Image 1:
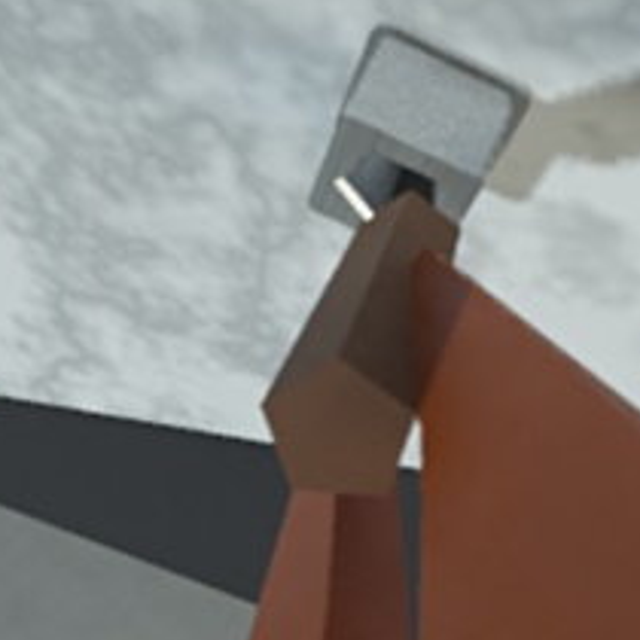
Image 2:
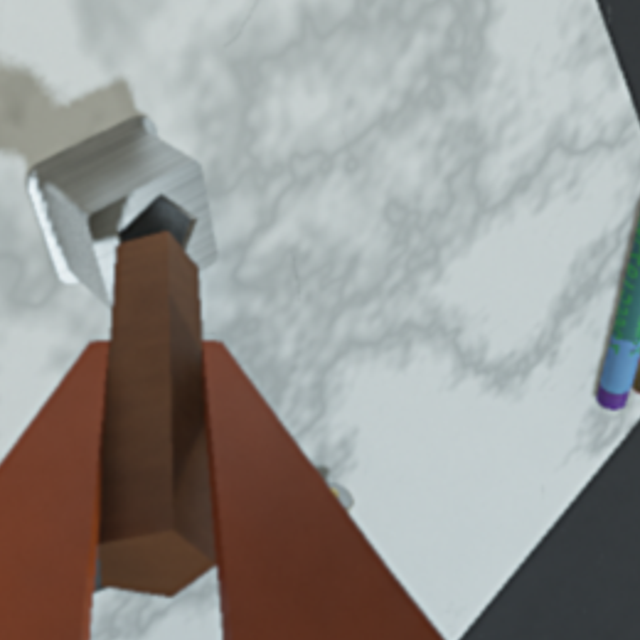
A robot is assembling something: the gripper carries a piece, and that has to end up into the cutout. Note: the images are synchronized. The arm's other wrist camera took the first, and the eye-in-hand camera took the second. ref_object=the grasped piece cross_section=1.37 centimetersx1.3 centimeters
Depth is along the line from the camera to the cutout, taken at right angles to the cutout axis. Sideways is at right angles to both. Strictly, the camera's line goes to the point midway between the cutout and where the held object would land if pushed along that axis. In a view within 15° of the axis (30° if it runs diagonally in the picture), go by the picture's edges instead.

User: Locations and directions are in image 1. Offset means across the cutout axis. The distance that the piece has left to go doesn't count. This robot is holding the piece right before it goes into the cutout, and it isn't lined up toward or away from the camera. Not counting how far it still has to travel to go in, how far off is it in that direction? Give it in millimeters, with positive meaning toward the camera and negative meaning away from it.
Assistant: +7 mm
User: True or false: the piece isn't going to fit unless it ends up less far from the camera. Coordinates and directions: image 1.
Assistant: False
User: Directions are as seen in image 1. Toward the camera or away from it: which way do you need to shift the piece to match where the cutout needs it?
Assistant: Away
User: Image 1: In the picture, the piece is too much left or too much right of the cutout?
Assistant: Too much right
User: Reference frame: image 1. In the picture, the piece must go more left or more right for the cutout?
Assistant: More left
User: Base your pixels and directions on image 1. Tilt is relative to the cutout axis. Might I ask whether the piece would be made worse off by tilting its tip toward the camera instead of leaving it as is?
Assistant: No
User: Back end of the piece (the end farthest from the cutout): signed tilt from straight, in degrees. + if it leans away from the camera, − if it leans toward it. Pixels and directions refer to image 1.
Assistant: -33°
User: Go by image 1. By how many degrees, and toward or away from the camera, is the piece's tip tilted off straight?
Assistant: 33 degrees, away from the camera.
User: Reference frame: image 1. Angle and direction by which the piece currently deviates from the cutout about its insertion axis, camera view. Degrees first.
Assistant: 11° clockwise
